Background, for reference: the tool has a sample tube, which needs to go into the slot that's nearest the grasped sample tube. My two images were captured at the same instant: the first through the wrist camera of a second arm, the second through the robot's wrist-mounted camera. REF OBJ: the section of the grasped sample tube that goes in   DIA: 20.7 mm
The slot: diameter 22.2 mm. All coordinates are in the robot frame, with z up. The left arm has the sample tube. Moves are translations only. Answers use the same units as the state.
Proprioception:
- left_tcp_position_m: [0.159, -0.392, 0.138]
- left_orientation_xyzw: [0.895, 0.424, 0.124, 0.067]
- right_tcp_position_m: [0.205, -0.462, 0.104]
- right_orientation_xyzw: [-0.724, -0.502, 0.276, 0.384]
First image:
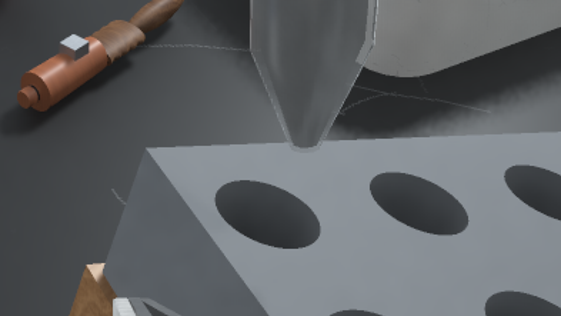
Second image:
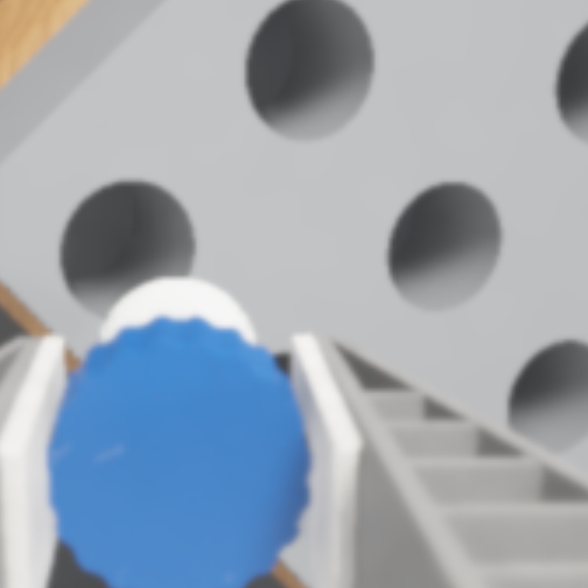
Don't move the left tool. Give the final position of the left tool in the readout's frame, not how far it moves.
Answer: [0.159, -0.392, 0.138]
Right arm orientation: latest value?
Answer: [-0.724, -0.502, 0.276, 0.384]
